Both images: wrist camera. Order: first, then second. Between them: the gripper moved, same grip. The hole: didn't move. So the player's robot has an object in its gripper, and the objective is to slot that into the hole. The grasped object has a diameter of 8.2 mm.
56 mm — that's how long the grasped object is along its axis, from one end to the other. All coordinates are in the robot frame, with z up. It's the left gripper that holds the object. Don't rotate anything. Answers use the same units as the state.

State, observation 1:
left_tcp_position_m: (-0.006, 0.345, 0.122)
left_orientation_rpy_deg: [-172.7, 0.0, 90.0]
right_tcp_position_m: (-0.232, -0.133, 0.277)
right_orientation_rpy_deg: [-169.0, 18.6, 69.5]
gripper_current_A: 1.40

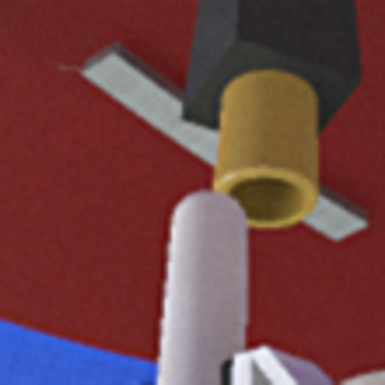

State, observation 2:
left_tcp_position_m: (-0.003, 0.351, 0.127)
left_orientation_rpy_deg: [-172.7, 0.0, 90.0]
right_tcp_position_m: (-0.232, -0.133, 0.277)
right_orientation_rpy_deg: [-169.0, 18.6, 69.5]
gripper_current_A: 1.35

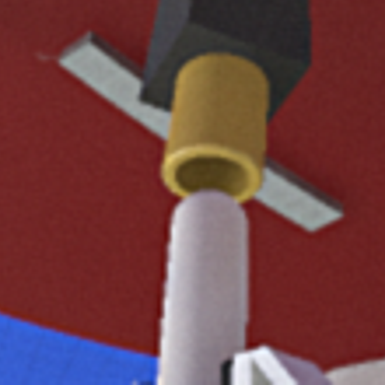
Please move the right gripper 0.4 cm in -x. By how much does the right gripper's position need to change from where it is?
(-0.004, 0.000, 0.000)

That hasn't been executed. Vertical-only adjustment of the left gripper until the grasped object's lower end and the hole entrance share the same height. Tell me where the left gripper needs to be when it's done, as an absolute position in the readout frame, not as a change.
(-0.003, 0.351, 0.117)

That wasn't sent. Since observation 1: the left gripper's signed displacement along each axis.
(0.003, 0.006, 0.005)

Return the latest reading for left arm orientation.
[-172.7, 0.0, 90.0]
